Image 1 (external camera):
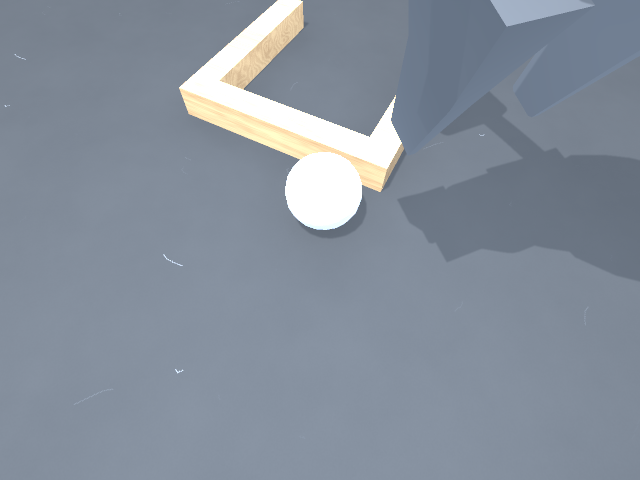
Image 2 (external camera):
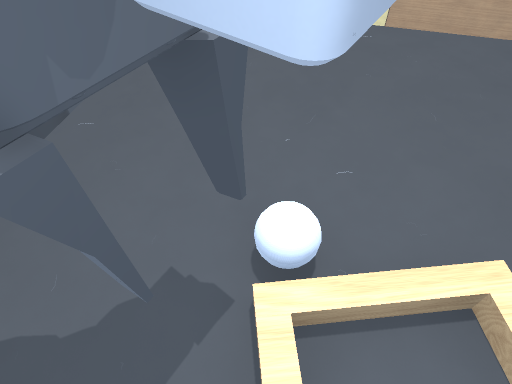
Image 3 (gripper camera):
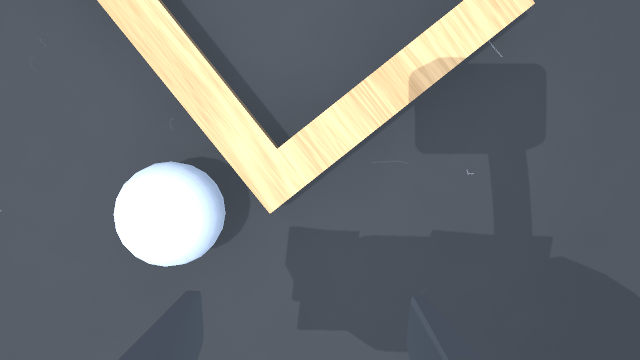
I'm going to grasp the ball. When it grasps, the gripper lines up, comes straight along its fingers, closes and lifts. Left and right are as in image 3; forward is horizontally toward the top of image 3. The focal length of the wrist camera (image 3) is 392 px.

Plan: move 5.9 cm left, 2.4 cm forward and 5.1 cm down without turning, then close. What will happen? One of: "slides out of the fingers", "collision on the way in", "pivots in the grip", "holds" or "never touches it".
holds

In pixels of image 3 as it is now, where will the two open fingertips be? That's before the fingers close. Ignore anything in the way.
[93, 211] and [240, 216]
